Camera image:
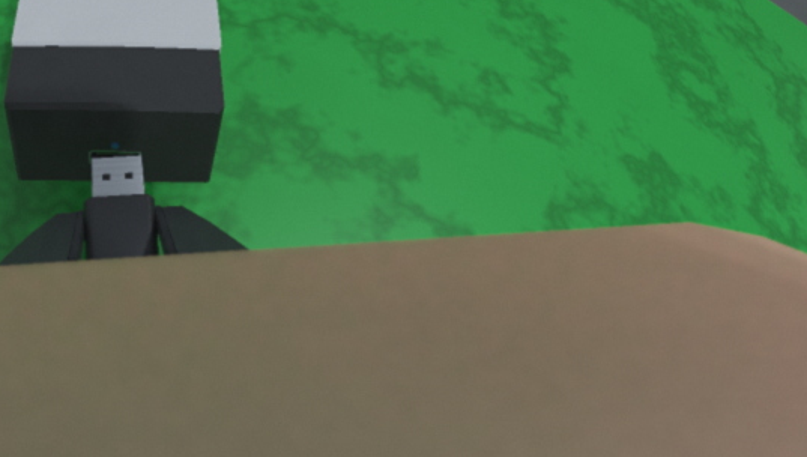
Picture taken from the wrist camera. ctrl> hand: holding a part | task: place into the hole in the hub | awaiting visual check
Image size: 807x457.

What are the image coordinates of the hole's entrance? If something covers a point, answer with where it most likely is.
(115, 158)
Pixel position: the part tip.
(116, 161)
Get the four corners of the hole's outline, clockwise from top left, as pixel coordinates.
(90, 151), (140, 152), (139, 164), (90, 163)
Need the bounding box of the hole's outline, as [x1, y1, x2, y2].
[90, 151, 140, 164]
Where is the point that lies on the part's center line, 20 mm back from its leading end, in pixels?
(121, 234)
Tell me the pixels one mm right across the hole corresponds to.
3.9
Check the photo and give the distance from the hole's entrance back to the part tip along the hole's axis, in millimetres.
7.2 mm
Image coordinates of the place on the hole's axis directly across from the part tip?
(114, 181)
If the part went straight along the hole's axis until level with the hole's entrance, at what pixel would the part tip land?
(117, 138)
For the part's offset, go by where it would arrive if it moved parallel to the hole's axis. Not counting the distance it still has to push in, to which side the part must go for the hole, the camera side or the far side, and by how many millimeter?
To the far side, 7.9 mm.
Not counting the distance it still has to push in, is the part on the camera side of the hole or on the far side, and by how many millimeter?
On the camera side, 7.9 mm.
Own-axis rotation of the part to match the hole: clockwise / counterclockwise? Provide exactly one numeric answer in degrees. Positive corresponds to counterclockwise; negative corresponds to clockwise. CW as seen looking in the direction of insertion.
-2
